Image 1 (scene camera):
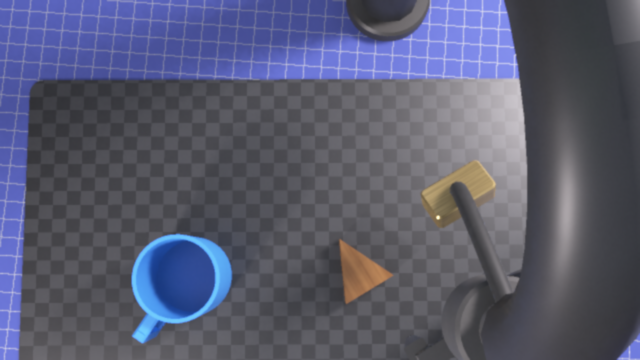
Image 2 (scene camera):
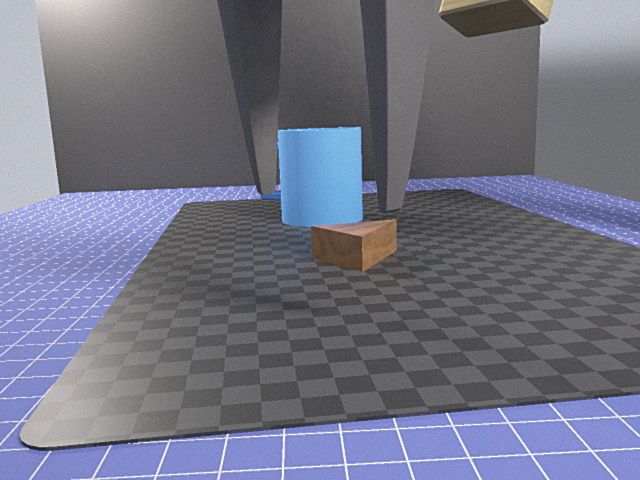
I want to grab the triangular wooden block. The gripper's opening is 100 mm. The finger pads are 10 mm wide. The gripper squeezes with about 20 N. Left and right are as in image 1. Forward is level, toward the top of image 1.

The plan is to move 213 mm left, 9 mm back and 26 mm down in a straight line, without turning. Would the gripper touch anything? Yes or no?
No
